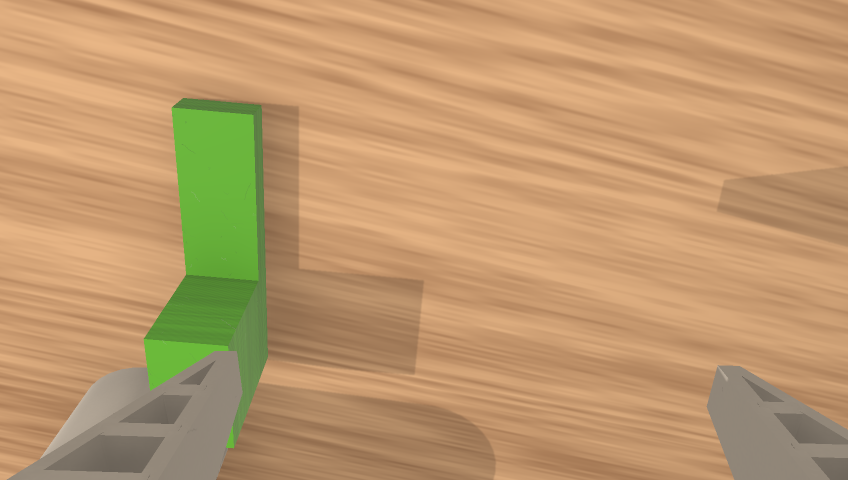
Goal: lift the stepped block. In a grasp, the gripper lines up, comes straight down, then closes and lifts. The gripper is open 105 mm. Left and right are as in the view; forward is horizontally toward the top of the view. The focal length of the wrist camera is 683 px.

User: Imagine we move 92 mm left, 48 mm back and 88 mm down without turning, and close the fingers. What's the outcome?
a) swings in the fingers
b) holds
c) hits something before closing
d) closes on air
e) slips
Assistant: b
